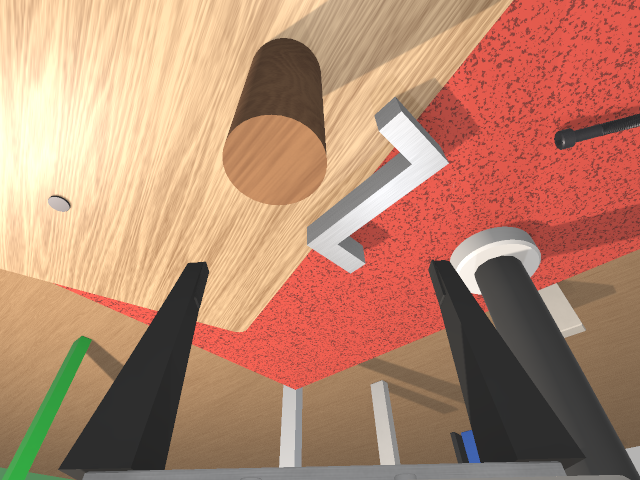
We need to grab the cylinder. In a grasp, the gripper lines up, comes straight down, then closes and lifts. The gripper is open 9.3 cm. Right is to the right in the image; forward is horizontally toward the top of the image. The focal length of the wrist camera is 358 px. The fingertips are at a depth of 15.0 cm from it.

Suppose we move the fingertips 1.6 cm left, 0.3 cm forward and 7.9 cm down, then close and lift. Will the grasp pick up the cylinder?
Yes

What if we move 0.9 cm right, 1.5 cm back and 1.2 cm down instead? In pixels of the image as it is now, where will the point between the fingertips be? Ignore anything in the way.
(338, 267)

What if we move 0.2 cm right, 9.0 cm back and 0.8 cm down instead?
(323, 353)

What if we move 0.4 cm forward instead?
(319, 258)

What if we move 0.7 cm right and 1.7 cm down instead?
(333, 237)
